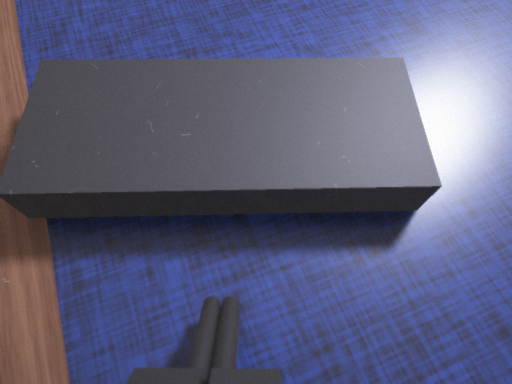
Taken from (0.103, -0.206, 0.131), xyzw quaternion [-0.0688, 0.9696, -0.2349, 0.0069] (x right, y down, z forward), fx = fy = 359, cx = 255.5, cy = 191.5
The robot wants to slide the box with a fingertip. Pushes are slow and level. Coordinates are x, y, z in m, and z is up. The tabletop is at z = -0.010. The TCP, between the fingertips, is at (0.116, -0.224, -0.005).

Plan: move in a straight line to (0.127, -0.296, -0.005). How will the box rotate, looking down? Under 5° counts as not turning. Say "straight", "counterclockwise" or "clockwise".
straight
